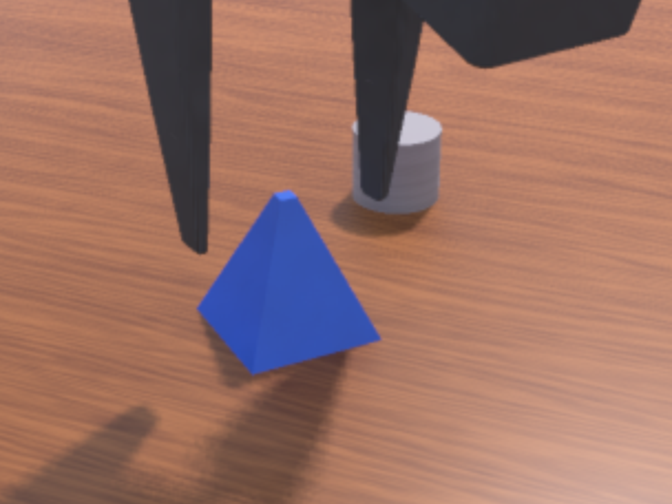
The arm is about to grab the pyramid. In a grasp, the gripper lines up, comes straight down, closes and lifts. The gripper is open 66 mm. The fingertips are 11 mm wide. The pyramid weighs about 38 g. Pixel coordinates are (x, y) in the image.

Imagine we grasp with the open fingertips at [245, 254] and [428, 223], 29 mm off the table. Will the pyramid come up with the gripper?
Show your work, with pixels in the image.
Way in: clear.
The fingers overlap it by 20 mm from their tips.
Width at the pads: 22 mm
Once gripped, the pads press on it about 25° from head-on.
Weight: about 38 g
Center of mass: [286, 288], 1 mm horizontally from the middle of where it's gripped
The pads can hold that.
Answer: Yes.
